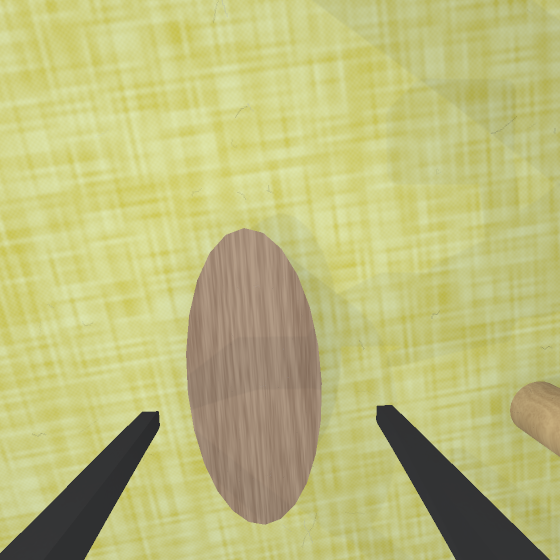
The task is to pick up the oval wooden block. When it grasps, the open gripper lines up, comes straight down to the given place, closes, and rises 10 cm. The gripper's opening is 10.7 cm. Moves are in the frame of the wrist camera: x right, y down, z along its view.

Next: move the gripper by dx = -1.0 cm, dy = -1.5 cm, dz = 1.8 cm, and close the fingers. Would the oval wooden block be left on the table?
No
